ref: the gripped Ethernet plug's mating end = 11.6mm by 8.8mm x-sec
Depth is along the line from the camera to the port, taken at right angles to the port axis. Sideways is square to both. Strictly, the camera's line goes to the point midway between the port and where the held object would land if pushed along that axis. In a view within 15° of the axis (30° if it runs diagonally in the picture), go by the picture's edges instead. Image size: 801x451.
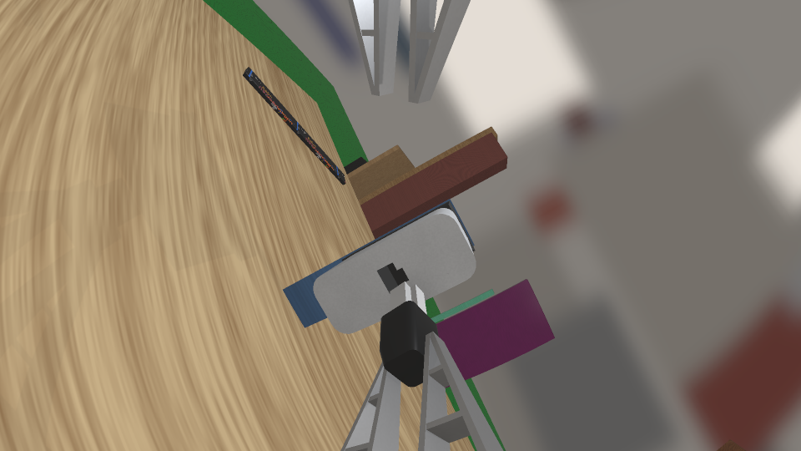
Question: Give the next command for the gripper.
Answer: Swing the gripped Ethernet plug's rear end 16° to the left and 10° nearer to the camera, pivoting on its tip. Twist it 8° clockwise, as seen from its rear end. Shift the gripped Ethernet plug 8 mm to the left and 2 mm nearer to the camera. Then guide it straight in.
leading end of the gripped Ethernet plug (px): (407, 296)
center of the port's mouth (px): (392, 280)
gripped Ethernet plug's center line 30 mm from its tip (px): (411, 355)
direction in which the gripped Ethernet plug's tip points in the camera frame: [-0.02, -0.38, 0.93]
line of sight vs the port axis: 19°
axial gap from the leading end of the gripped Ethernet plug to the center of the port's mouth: 2 mm
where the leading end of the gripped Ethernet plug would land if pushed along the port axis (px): (408, 294)
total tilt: 19°
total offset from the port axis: 8 mm
